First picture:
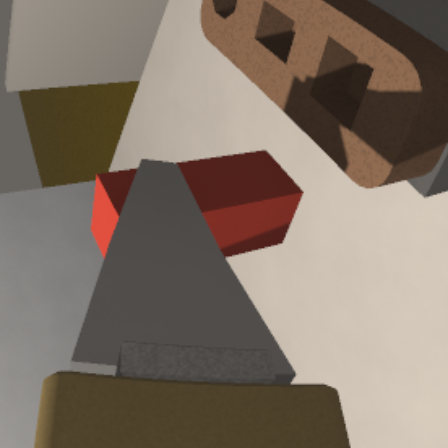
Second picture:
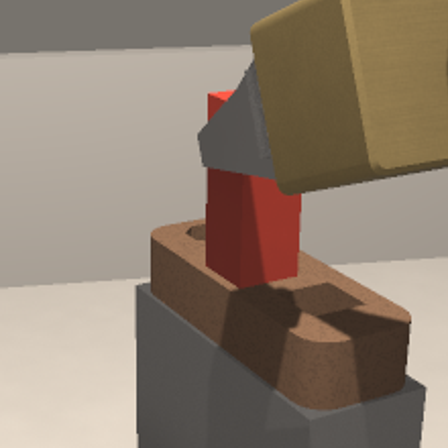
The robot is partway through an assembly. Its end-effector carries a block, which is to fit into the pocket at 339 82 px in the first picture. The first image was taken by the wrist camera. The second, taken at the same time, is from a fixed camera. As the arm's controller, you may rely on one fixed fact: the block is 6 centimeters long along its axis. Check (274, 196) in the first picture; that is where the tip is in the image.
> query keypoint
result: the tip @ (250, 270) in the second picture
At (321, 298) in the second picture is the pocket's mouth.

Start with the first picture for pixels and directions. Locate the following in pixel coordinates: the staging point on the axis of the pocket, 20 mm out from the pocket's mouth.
(294, 85)
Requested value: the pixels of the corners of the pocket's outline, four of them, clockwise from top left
(328, 35), (373, 69), (350, 131), (309, 94)
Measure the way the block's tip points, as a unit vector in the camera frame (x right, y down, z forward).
[0.91, -0.12, 0.39]
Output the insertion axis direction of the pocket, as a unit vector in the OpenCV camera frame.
[0.91, -0.12, 0.39]
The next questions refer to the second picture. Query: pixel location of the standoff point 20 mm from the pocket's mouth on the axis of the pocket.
(324, 248)
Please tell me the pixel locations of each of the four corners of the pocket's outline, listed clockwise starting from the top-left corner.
(276, 293), (328, 282), (366, 304), (313, 316)
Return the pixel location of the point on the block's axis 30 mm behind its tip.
(253, 187)
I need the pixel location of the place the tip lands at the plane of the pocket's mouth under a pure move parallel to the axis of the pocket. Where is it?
(248, 328)
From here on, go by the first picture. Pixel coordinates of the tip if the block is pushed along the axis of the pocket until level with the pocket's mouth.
(322, 186)
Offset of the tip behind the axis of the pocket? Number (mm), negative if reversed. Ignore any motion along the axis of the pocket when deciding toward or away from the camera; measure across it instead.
16.7
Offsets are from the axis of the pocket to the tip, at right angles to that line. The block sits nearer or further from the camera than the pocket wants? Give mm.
Further, 16.7 mm.
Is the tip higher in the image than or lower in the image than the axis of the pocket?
lower
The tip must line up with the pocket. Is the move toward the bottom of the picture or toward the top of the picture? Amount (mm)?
up, 35.1 mm
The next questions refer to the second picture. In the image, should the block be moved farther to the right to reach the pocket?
Yes
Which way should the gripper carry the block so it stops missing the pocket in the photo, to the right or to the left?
It should carry it to the right.
